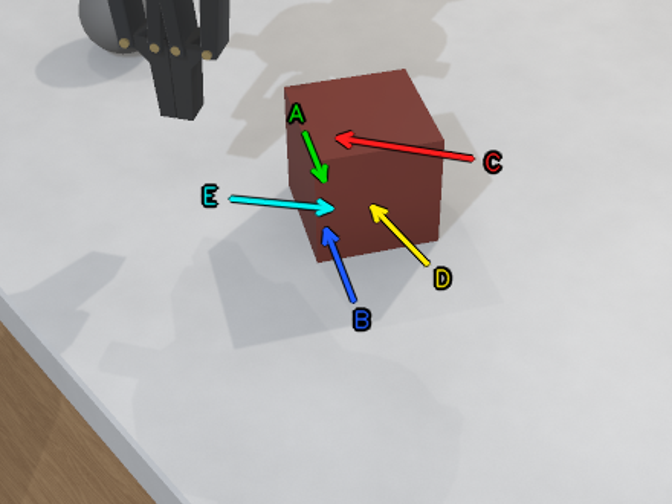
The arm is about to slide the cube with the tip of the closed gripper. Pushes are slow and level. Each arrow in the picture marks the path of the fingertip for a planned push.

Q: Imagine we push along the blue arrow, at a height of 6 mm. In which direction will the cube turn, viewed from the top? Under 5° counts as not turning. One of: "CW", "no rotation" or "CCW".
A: CW
